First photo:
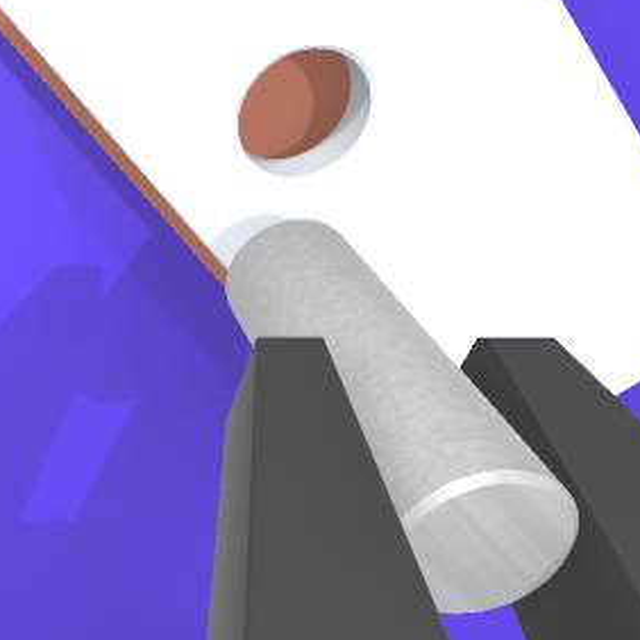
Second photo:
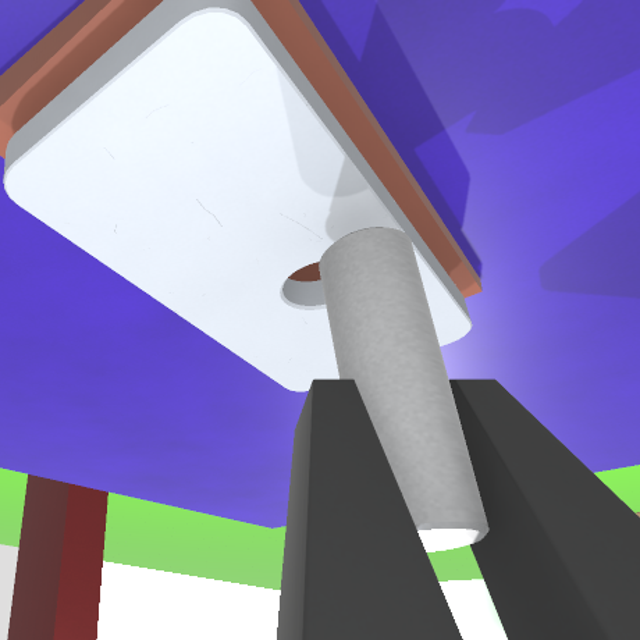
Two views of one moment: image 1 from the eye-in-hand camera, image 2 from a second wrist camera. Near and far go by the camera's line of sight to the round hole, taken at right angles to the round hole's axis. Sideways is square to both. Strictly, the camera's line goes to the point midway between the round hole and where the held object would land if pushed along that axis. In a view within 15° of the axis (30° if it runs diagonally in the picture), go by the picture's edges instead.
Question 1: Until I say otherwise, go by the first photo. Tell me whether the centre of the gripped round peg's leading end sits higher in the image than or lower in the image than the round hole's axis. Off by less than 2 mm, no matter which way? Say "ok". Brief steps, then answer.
Tip at (286, 274), round hole at (305, 116)
Gap along the axis ≈ 6.9 mm
Pushed straight in, it lands at (271, 252)
Its miss has a component of 139.2 px toward the bottom of the picture
Scale that way ≈ 7.24 px/mm
Offset = 139.2 / 7.24 = 19.2 mm
Answer: lower
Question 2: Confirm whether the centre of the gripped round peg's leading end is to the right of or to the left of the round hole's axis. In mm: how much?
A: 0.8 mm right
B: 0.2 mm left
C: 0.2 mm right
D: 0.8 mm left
D
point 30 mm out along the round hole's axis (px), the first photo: (399, 204)
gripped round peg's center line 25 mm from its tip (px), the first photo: (355, 370)
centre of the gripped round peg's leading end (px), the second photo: (363, 254)
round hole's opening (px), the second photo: (322, 286)
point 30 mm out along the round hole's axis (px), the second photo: (344, 406)
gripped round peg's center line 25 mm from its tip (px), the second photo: (389, 367)
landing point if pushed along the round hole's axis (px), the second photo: (357, 226)
